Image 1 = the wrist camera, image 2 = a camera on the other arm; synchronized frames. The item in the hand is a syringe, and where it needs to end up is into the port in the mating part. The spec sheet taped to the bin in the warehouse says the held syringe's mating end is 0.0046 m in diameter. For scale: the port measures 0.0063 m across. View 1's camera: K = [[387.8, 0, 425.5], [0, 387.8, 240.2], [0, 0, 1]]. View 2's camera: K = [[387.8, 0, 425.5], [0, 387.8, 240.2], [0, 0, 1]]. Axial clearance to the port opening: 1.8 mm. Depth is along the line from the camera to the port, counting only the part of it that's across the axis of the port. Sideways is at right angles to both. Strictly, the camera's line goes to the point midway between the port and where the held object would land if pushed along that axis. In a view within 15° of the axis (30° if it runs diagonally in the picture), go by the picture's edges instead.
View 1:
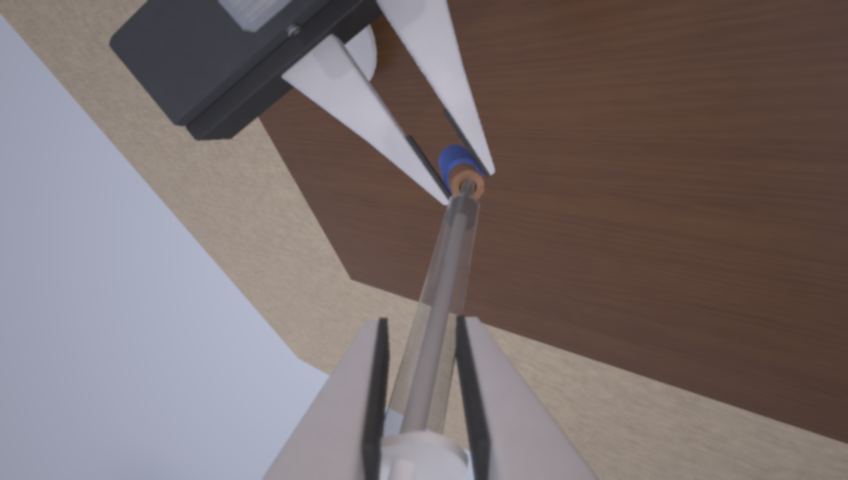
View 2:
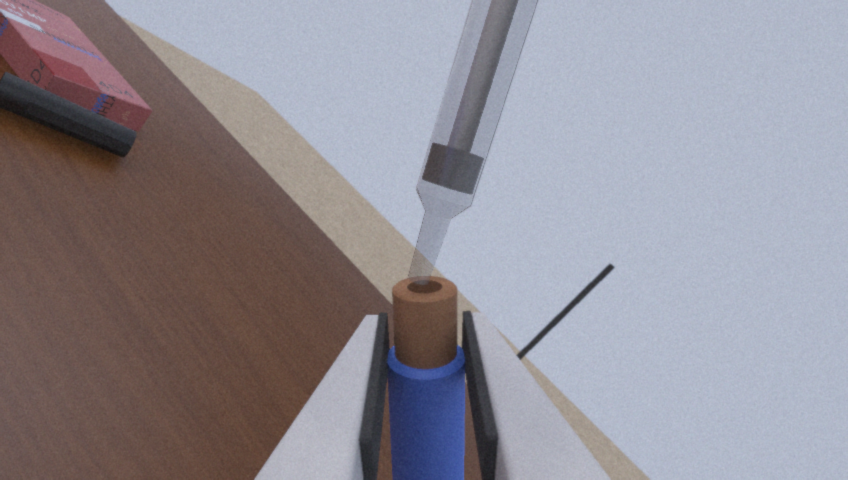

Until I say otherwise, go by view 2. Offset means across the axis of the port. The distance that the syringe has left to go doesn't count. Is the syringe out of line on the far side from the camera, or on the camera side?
On the camera side, 1.6 mm.

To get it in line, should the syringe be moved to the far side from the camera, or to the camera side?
To the far side from the camera, 1.6 mm.

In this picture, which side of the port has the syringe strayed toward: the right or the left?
It has strayed toward the left.

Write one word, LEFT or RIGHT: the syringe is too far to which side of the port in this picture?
LEFT

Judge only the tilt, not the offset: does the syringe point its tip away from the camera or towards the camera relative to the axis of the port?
Towards

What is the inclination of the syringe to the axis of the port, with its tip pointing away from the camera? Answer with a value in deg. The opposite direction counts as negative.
-3

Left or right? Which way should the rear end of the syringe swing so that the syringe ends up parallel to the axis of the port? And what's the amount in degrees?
18 degrees left

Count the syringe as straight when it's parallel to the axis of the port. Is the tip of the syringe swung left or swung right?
It's swung left.
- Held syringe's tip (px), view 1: (469, 183)
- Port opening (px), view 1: (467, 187)
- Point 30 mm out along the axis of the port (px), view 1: (482, 216)
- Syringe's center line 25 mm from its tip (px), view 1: (459, 223)
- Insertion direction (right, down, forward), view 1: [-0.03, -0.39, 0.92]
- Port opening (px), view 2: (424, 286)
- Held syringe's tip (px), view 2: (417, 280)
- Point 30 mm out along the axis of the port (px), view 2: (421, 107)
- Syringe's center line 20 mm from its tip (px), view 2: (453, 166)
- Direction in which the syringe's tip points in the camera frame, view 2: [-0.29, 0.94, 0.20]
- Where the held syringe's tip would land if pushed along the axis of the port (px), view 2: (418, 290)
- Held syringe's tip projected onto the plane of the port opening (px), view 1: (468, 181)
